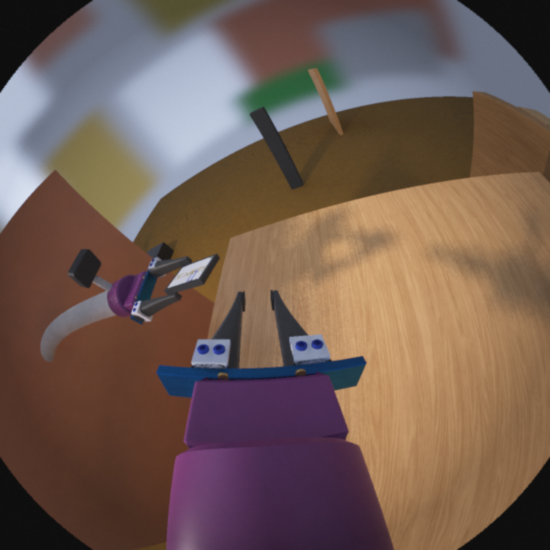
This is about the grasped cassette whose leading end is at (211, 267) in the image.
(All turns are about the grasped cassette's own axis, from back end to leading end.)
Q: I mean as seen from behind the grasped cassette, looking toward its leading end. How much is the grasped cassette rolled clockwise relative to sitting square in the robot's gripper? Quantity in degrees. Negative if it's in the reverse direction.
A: -18

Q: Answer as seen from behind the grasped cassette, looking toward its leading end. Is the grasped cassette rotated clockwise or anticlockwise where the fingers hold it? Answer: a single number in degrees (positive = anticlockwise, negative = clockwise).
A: +18

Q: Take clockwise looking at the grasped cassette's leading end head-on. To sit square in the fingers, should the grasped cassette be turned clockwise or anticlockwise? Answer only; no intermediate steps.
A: Anticlockwise

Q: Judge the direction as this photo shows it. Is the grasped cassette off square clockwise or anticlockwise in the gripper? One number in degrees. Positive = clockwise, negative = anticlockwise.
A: +18
